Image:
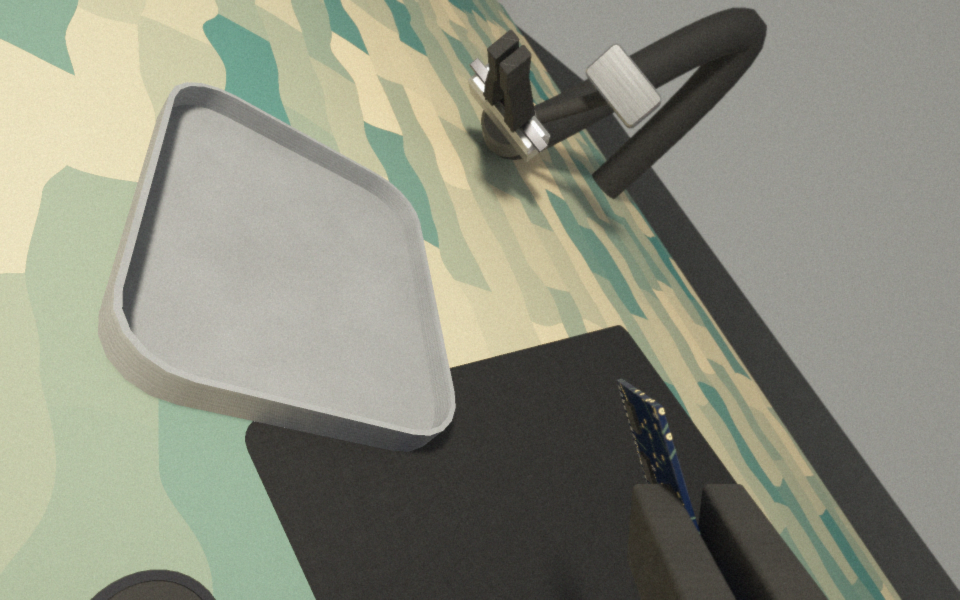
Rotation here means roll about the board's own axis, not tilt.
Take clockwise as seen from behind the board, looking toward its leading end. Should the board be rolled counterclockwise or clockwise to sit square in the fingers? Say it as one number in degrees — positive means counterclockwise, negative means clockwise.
-16

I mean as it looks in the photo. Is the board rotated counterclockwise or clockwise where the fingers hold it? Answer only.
Counterclockwise

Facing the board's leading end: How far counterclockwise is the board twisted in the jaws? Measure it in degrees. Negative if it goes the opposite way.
-16
